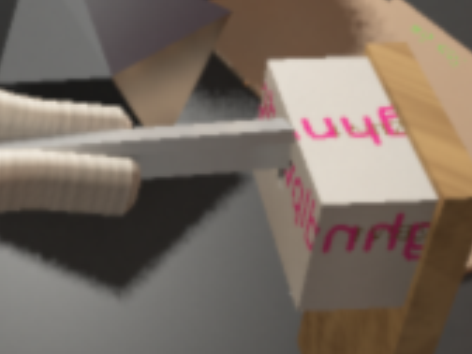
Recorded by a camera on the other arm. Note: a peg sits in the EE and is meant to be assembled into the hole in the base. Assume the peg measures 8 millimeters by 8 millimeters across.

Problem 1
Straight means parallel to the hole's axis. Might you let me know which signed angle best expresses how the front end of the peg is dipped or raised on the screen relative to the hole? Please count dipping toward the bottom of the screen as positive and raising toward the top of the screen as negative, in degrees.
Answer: -2°

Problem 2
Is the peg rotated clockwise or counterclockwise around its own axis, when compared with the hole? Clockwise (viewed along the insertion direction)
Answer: counterclockwise

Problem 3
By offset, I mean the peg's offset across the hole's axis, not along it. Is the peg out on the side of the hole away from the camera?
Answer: No

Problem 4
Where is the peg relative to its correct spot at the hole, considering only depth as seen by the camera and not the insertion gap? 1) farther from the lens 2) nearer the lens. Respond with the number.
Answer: 2
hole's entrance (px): (282, 166)
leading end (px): (288, 144)
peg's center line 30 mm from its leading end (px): (125, 156)
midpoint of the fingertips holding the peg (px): (131, 161)
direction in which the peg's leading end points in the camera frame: [1.00, -0.07, 0.02]
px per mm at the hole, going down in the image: 5.3
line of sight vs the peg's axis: 76°

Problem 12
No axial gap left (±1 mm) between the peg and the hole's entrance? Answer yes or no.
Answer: yes
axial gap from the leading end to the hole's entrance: 0.3 mm
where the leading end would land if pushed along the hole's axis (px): (289, 144)
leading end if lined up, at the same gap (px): (281, 166)
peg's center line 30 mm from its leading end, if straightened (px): (125, 150)
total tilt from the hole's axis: 2°
